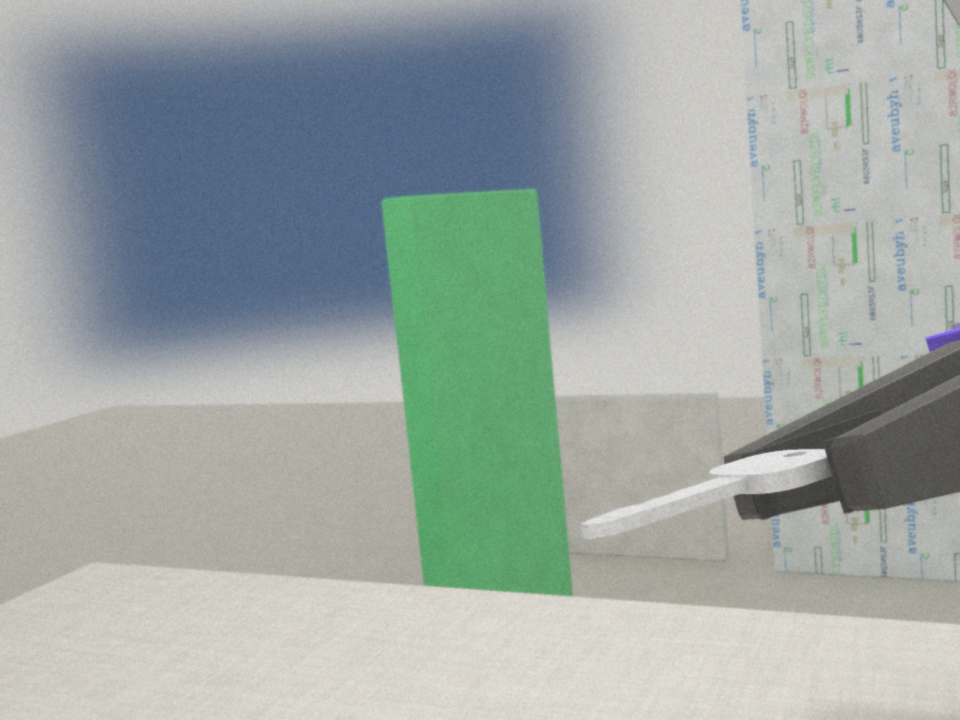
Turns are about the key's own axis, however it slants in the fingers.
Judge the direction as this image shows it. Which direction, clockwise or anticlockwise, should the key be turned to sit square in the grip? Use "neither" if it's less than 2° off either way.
Anticlockwise
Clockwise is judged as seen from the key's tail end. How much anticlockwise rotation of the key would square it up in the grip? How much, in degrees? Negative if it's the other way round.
-6
